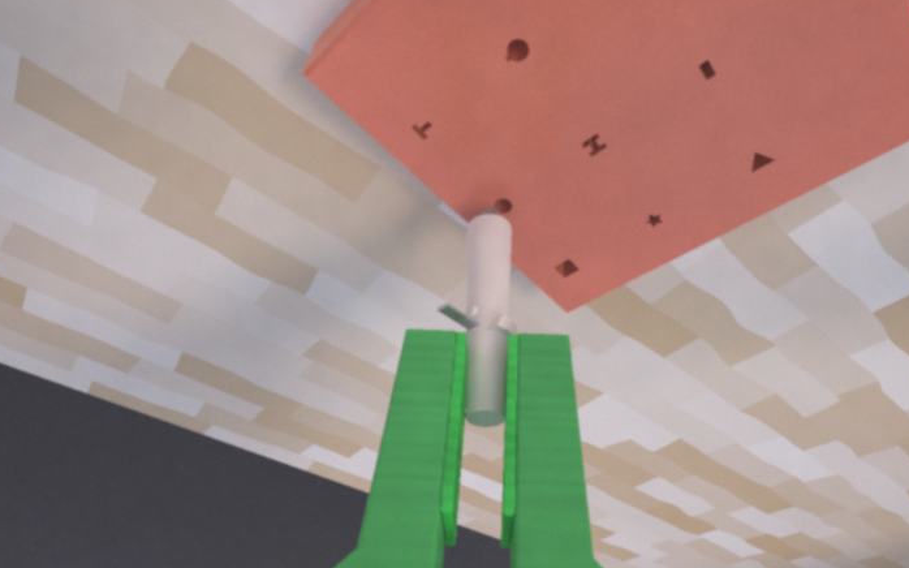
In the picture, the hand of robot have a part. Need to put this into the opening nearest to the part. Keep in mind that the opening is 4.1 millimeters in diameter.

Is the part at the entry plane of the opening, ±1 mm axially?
yes

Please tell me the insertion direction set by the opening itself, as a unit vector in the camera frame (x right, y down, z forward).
[0.04, -0.80, 0.59]

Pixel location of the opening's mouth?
(502, 206)

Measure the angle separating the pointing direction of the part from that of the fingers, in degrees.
7°

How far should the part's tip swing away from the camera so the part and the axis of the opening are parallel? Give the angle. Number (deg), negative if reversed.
7

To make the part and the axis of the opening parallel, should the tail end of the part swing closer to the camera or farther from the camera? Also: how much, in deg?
closer, 7°

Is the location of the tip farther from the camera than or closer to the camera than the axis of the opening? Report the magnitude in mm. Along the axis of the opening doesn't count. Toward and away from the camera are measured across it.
farther, 1.5 mm

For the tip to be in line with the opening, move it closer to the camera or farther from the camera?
closer

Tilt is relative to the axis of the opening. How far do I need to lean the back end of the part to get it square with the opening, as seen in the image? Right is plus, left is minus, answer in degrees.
-2°

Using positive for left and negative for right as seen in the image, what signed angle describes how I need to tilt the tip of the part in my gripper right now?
-2°

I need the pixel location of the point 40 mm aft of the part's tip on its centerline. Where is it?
(486, 372)

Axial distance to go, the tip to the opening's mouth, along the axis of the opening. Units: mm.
0.4 mm

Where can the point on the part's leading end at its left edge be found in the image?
(481, 212)

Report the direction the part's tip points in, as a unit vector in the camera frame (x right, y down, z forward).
[0.01, -0.87, 0.50]

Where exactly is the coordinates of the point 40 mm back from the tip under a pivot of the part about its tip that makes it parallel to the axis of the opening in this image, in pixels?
(480, 358)

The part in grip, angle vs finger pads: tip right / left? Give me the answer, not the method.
left

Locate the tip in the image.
(489, 212)
